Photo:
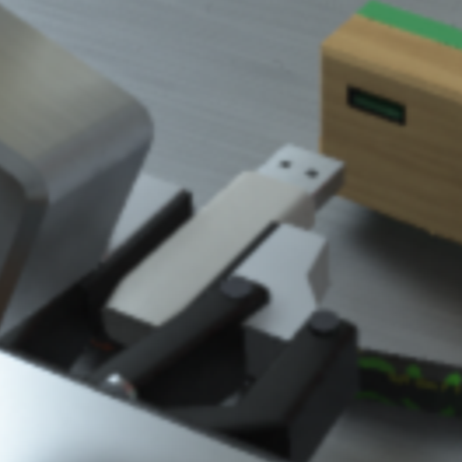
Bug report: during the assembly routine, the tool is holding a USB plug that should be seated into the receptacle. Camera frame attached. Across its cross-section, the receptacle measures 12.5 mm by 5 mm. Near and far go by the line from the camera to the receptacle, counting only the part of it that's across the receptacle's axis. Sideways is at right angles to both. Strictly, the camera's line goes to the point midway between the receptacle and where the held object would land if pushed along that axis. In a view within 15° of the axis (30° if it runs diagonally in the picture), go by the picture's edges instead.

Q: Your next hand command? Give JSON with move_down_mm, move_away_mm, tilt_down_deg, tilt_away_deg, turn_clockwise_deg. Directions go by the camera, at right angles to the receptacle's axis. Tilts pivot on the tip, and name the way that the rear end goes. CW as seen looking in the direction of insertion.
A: {"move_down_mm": 0.0, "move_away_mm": 0.0, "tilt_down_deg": 0, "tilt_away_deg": 0, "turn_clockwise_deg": 2}
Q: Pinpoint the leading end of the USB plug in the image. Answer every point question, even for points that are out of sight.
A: (316, 163)
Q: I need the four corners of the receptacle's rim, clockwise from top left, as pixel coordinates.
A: (347, 83), (406, 105), (405, 127), (346, 106)
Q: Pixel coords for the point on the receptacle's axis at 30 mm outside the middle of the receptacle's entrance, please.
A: (289, 189)
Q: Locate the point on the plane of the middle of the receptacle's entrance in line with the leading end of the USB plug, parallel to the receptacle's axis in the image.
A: (376, 105)
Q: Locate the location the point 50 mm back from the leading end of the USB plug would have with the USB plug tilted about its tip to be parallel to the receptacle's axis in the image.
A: (146, 327)
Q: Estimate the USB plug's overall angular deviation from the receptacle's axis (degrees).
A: 0°
